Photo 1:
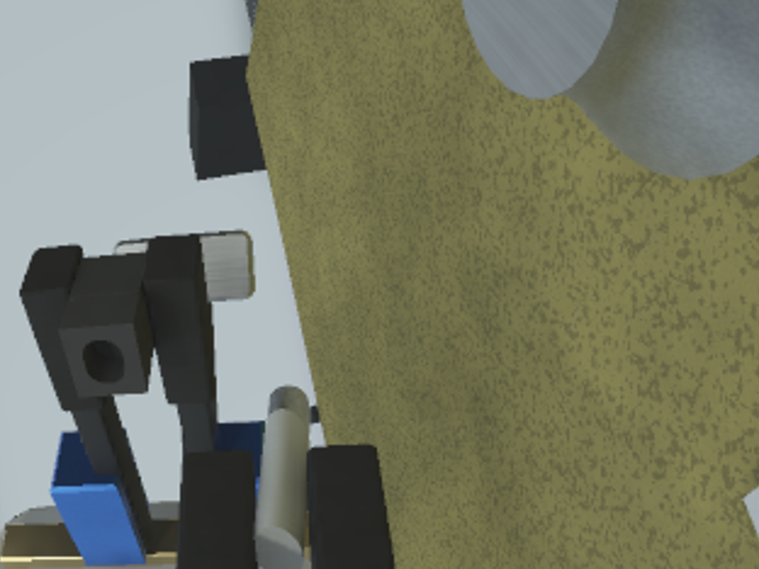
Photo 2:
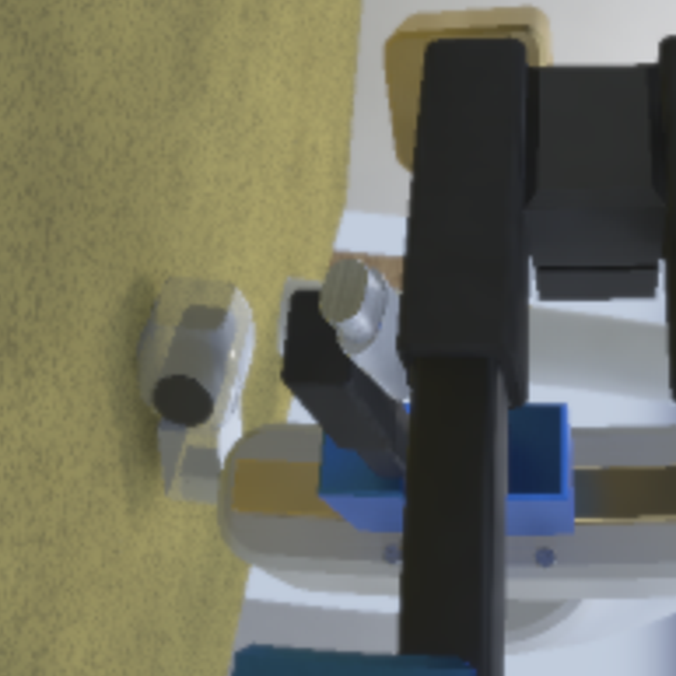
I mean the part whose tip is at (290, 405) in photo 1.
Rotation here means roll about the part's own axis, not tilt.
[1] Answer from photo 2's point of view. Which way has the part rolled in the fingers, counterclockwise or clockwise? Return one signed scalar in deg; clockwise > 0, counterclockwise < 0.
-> 8
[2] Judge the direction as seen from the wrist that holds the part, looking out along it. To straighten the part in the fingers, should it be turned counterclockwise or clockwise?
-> Clockwise
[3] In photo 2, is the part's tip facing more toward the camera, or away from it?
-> Toward
